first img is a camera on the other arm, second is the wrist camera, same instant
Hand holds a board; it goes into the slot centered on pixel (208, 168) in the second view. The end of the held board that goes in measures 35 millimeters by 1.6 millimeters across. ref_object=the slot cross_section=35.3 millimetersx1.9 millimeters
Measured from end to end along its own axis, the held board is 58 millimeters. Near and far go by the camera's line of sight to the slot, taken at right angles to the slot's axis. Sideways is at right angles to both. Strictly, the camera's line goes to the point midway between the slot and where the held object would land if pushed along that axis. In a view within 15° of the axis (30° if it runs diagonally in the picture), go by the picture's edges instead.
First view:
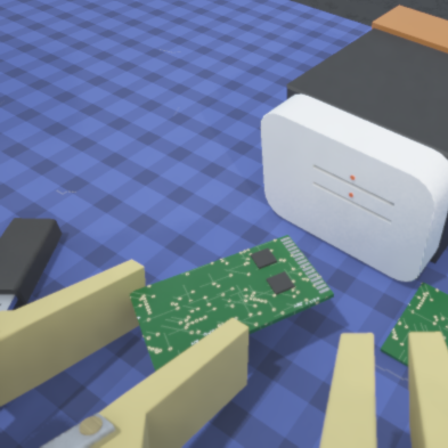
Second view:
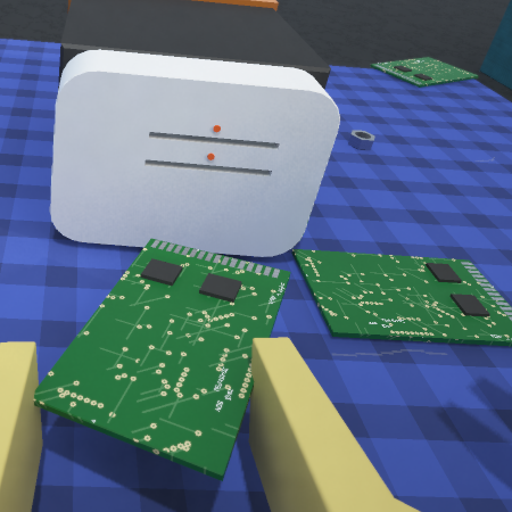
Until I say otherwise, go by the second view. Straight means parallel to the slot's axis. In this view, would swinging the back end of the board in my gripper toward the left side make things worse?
Yes

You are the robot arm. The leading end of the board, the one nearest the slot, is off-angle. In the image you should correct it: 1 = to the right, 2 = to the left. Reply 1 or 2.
2

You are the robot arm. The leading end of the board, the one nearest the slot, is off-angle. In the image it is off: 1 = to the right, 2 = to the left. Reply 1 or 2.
1

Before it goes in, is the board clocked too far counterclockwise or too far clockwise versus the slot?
counterclockwise

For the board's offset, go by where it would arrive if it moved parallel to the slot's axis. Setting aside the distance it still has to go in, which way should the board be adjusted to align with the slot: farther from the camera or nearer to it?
Nearer

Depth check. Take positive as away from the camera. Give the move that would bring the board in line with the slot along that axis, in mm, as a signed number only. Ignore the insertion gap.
-9.7

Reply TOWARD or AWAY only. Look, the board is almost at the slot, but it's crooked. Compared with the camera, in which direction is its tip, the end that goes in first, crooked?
AWAY

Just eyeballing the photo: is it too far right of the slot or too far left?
It's too far left.

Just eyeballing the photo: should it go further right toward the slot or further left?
It should go further right.

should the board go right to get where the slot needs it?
yes
